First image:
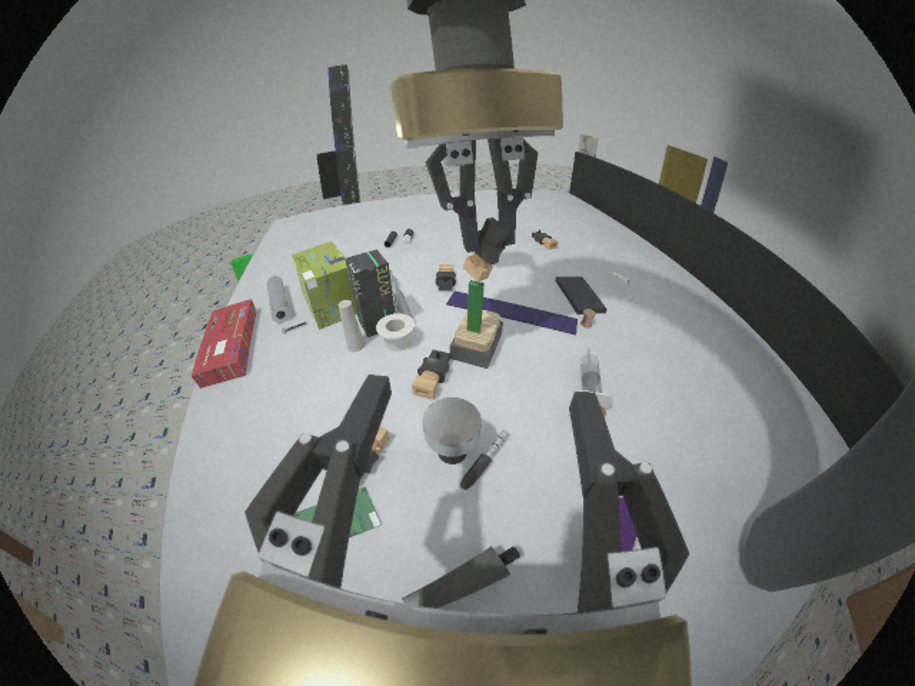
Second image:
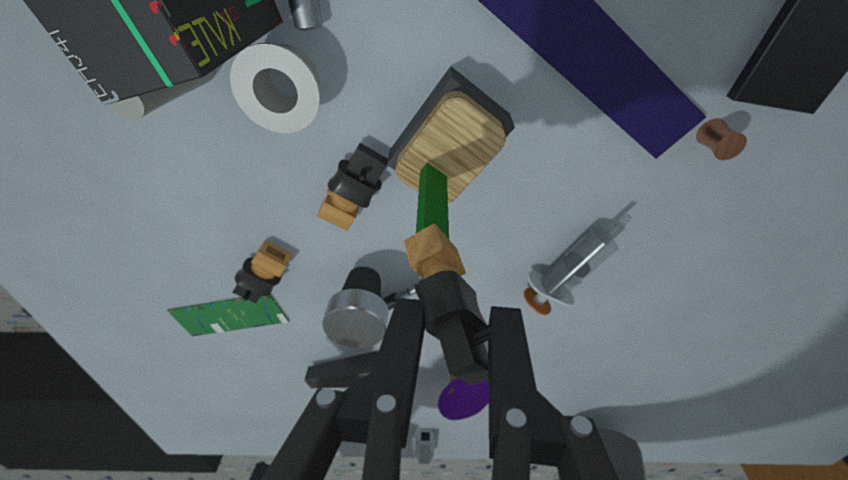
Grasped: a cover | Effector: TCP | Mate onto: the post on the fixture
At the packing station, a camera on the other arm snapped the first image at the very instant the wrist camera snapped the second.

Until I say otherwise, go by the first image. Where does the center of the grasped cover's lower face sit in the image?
(474, 273)
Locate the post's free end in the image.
(476, 282)
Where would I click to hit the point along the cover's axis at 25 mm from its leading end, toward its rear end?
(485, 250)
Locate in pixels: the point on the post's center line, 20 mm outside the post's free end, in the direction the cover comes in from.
(477, 261)
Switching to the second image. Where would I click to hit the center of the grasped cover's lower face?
(431, 244)
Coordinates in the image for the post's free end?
(432, 241)
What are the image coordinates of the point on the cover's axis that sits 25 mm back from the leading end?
(449, 300)
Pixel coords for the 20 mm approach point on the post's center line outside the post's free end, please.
(431, 276)
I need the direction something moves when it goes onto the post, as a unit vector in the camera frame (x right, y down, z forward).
[0.02, -0.64, 0.77]
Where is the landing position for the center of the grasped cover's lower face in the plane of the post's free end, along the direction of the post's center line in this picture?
(431, 233)
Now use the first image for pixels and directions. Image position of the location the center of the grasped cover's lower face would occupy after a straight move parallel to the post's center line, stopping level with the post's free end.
(474, 279)
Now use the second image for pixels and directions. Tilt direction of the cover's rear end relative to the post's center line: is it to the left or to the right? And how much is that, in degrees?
15.1 degrees right
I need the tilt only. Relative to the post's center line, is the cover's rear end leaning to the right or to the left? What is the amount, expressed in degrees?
15.1 degrees right
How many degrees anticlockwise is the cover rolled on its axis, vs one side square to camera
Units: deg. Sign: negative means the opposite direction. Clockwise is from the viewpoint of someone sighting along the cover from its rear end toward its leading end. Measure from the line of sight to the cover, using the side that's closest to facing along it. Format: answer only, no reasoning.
16.8
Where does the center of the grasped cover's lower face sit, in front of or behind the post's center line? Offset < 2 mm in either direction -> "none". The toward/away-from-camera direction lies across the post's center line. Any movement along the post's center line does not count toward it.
In front
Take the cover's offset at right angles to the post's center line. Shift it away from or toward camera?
Away
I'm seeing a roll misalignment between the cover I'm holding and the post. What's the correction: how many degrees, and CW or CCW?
24.0° CCW
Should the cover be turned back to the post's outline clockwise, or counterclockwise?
counterclockwise
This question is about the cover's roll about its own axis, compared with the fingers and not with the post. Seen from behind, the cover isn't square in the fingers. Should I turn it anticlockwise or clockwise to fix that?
clockwise
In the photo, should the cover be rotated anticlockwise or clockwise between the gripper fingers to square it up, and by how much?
It should be rotated 27.1° clockwise between the fingers.
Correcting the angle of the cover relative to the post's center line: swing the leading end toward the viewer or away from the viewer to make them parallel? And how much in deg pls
11.9 degrees away
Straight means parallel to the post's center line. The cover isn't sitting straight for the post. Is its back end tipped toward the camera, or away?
Away
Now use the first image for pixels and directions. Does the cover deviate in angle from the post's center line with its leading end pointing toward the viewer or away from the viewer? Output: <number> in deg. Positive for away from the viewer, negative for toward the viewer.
6.1
